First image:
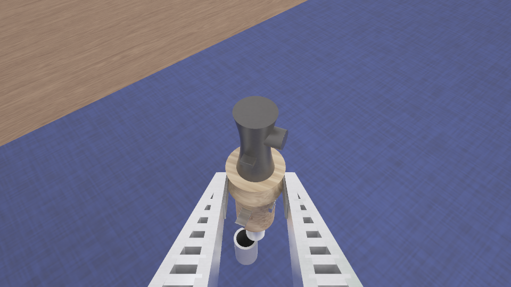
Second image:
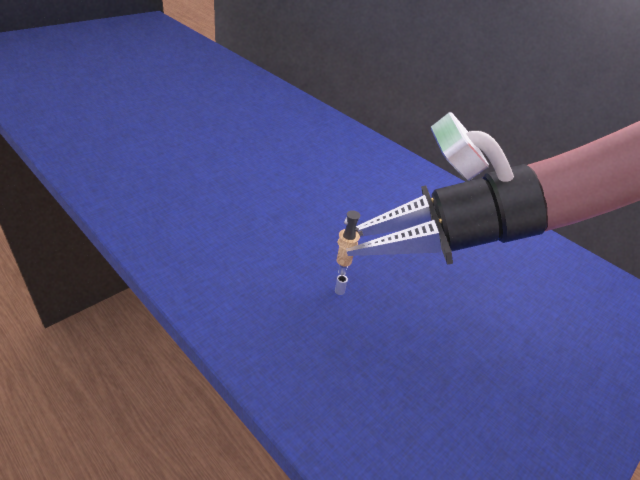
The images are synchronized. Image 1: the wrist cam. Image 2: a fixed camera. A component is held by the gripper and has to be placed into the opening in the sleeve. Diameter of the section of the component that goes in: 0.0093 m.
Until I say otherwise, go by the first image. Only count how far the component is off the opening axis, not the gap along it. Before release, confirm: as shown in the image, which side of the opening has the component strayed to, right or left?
Right

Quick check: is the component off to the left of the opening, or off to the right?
It's off to the right.

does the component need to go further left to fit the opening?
yes
